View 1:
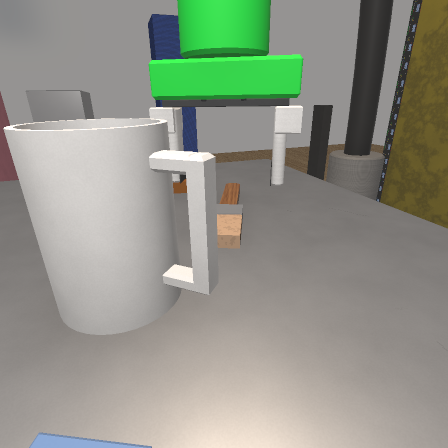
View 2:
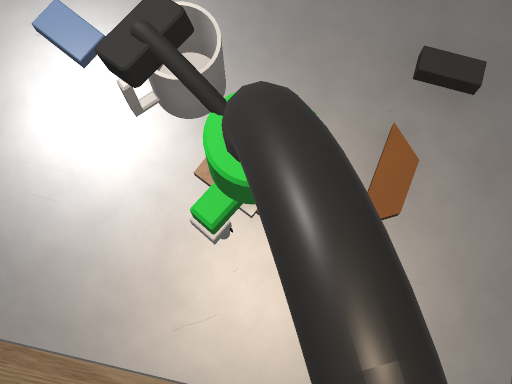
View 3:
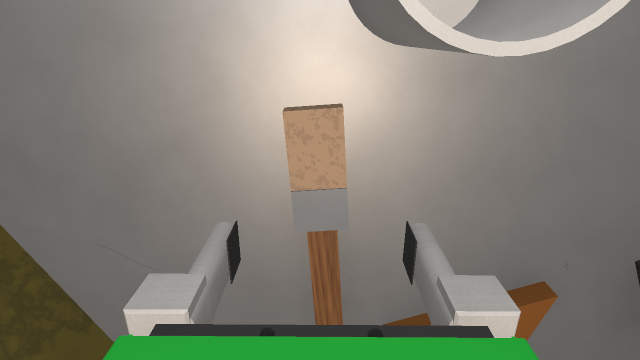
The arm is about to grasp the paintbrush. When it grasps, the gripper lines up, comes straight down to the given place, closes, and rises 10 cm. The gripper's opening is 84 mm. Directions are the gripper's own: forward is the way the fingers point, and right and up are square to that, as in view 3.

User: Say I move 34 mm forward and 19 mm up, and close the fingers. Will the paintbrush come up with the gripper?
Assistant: Yes.

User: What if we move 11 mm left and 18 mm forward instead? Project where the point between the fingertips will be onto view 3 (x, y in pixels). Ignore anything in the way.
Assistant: (301, 223)

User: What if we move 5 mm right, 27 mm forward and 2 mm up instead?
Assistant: (329, 214)

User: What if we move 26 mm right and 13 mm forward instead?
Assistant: (369, 228)

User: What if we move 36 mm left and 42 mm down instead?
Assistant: (256, 307)

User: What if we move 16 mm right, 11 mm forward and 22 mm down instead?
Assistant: (349, 264)
